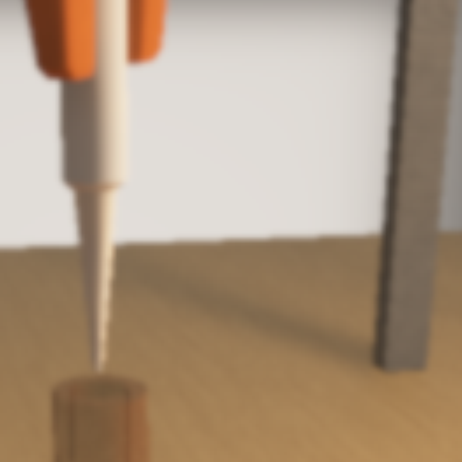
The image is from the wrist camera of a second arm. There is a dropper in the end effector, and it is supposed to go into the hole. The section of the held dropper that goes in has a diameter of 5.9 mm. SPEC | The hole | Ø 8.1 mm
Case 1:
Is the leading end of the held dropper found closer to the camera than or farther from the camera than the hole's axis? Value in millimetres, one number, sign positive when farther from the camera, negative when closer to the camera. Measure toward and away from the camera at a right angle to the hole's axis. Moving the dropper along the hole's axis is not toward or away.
-0.1
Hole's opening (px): (100, 389)
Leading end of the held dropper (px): (97, 370)
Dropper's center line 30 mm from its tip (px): (94, 151)
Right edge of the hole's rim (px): (129, 389)
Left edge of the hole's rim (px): (71, 389)
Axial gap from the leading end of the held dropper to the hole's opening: 2.8 mm
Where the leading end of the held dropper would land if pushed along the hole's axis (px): (97, 389)
